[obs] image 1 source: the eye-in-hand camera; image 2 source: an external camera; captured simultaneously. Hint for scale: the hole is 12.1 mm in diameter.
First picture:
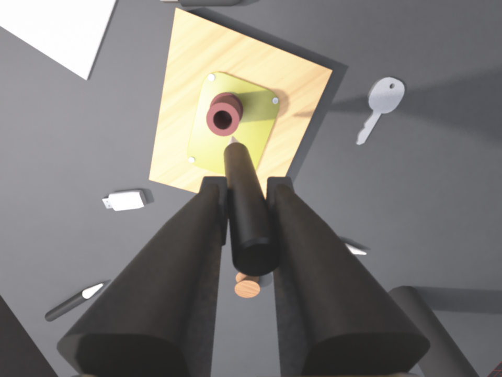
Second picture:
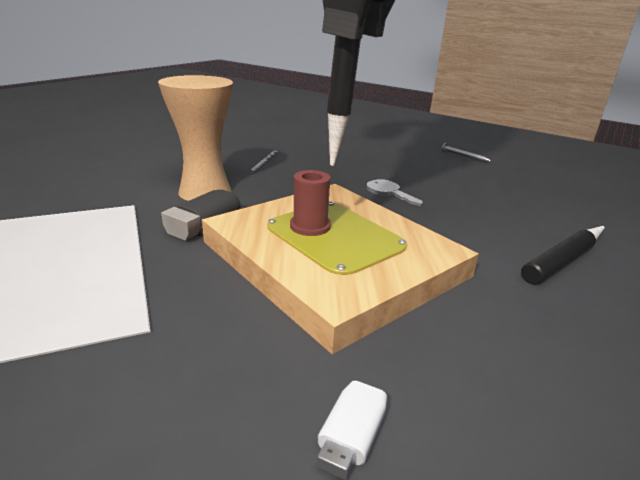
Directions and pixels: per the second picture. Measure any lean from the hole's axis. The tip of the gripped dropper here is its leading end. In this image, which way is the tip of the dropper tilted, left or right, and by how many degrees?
Left, 4 degrees
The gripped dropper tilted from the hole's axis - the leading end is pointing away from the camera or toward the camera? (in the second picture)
Toward
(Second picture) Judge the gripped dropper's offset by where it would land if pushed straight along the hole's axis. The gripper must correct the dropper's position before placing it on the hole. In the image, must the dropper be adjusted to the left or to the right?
To the left
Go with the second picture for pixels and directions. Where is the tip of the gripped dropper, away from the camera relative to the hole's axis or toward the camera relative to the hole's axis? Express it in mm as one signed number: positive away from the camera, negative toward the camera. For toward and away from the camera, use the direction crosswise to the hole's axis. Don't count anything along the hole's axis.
1
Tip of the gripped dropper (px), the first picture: x=232, y=137
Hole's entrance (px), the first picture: x=222, y=120
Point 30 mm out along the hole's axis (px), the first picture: x=217, y=133
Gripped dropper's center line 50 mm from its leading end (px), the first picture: x=239, y=171
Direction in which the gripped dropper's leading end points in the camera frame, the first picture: [-0.13, -0.48, 0.87]
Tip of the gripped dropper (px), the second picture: x=332, y=164
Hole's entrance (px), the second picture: x=312, y=176
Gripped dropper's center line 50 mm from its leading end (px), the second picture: x=343, y=72
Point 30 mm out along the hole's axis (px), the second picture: x=314, y=124
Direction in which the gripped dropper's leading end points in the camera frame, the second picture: [-0.11, 0.91, 0.39]
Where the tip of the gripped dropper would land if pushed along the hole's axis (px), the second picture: x=331, y=177
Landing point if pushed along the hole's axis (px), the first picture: x=233, y=134
